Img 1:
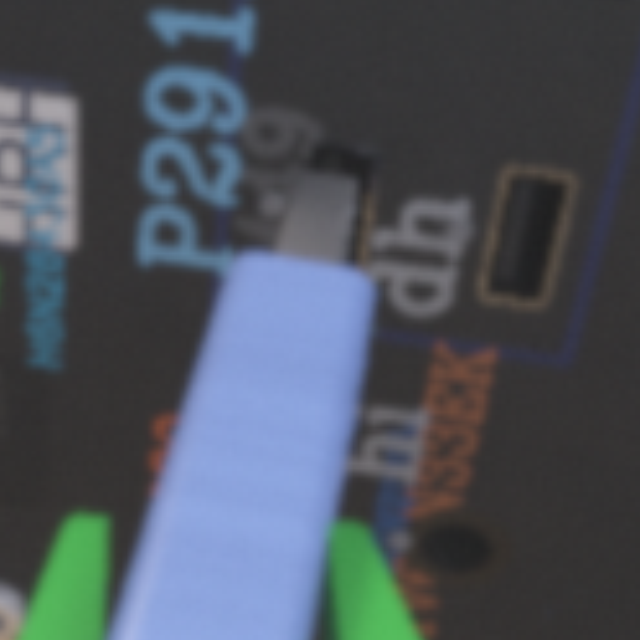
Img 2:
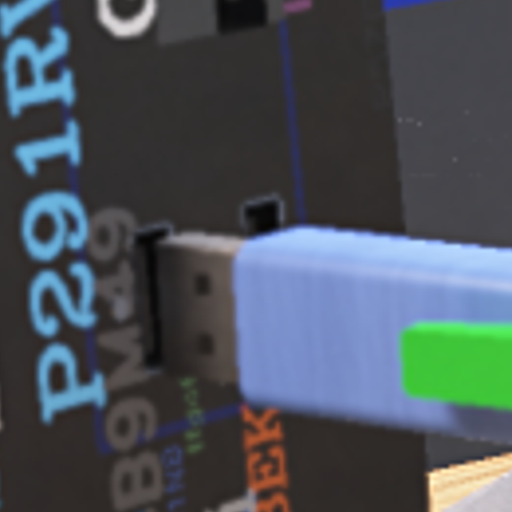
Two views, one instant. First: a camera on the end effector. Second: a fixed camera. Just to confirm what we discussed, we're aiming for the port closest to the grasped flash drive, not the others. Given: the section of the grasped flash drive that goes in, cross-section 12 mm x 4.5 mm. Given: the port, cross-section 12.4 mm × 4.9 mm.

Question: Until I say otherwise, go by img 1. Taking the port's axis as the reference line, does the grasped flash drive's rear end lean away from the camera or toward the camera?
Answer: away

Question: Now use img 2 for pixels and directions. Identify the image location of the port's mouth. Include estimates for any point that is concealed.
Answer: (157, 298)

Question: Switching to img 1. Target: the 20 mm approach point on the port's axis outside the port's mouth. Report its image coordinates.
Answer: (309, 368)

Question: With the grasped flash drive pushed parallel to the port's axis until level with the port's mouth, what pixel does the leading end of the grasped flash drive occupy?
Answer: (324, 213)

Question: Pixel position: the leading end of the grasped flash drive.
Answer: (321, 233)

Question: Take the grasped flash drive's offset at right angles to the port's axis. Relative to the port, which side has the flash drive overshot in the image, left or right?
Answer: Left

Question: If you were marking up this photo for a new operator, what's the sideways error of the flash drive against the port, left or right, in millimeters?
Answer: Left, 0.9 mm

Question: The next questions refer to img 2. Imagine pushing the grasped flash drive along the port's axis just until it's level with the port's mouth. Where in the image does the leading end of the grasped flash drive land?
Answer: (150, 303)

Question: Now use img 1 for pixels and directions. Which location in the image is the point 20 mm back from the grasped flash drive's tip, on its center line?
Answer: (276, 406)

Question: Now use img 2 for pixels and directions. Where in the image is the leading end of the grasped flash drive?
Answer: (175, 303)

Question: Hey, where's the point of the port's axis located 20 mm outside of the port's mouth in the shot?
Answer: (330, 304)

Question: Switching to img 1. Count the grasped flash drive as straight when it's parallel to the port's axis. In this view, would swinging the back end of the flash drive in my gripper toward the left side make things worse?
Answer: Yes

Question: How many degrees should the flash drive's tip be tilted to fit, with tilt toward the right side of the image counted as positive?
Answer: -2°

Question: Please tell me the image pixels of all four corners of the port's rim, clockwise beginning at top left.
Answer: (314, 143), (376, 152), (357, 277), (299, 269)

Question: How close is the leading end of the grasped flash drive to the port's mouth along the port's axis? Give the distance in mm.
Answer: 3.0 mm

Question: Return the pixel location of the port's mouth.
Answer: (336, 212)

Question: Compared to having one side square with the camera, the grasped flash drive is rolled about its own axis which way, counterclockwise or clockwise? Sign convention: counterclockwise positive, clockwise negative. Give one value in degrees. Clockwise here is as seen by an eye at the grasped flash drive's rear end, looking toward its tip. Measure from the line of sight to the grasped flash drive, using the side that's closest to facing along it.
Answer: 6

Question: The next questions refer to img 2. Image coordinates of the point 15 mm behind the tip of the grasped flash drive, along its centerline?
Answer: (300, 319)
